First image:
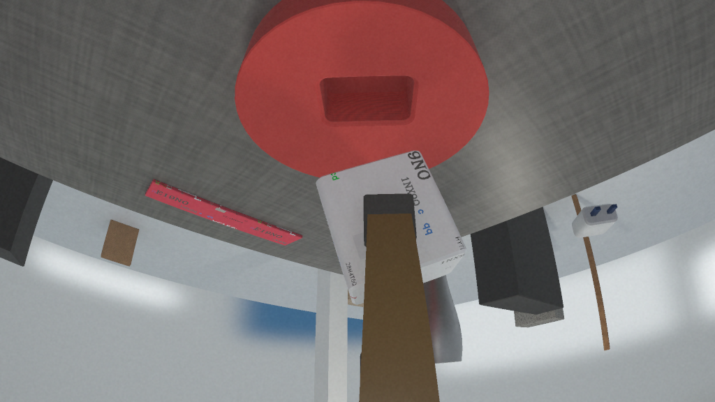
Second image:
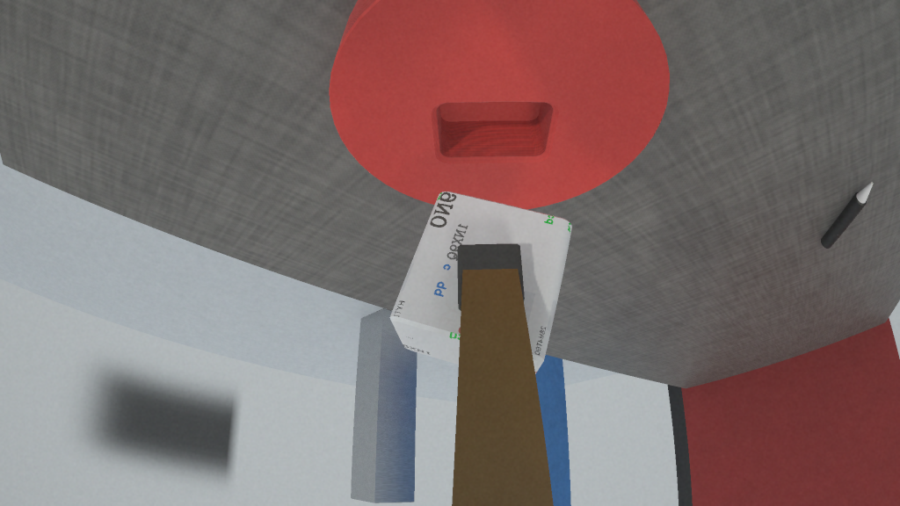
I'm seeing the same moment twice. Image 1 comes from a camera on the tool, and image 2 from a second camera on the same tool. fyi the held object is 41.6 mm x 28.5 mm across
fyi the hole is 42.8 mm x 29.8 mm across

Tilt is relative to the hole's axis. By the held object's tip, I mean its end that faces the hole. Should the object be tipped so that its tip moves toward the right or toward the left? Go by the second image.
Its tip should move toward the left.
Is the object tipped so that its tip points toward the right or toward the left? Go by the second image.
Its tip points toward the right.
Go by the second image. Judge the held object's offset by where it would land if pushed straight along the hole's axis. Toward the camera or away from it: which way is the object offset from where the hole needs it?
Toward
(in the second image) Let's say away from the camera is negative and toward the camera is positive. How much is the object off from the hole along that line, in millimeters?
+1.2 mm
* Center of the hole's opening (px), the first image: (367, 102)
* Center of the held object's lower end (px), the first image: (369, 181)
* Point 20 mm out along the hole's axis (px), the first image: (368, 134)
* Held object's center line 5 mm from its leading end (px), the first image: (373, 191)
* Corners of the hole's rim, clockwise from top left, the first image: (318, 81), (415, 78), (410, 122), (326, 124)
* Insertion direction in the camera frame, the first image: [0.00, -0.88, 0.48]
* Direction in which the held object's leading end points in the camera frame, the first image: [-0.30, -0.84, 0.46]
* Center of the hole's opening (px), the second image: (494, 134)
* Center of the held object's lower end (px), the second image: (502, 228)
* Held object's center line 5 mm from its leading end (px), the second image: (499, 241)
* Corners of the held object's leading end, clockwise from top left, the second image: (442, 189), (570, 220), (555, 262), (446, 235)
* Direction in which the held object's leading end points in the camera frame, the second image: [0.30, -0.84, 0.46]
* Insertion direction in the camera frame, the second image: [0.00, -0.88, 0.48]
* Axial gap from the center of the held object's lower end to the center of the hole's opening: 43.2 mm
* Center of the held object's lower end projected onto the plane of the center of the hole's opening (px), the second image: (494, 132)
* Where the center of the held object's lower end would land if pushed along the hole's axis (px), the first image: (367, 104)
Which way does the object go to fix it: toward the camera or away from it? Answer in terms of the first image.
Toward the camera, 1.2 mm.
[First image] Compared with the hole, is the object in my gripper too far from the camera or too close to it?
It's too far from the camera.
